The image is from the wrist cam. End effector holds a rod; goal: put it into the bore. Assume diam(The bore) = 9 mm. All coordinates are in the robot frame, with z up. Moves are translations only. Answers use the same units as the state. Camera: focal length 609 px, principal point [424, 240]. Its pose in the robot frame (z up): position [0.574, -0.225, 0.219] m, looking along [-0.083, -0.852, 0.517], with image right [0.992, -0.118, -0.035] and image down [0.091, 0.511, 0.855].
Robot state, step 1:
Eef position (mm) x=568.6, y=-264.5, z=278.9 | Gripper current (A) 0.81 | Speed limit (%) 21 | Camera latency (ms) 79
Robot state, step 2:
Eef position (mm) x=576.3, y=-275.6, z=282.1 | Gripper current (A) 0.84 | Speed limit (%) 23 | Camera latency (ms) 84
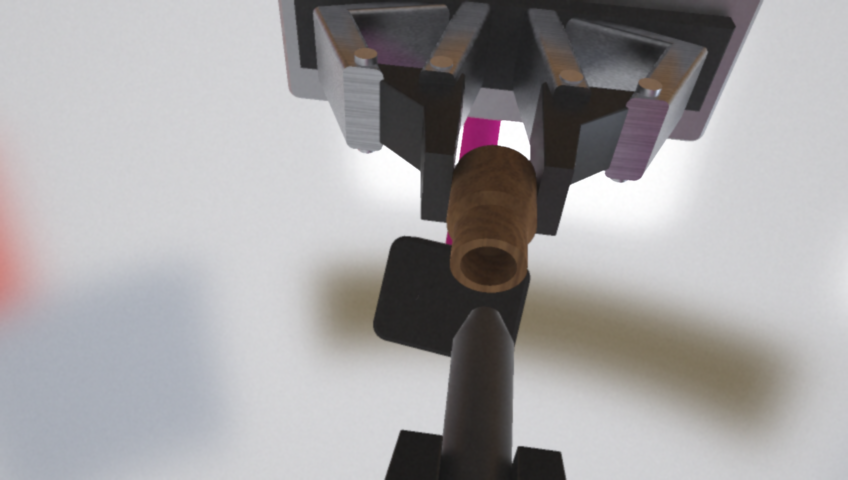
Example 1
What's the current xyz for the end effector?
x=576.3, y=-275.6, z=282.1
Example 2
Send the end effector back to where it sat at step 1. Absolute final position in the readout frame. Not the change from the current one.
x=568.6, y=-264.5, z=278.9
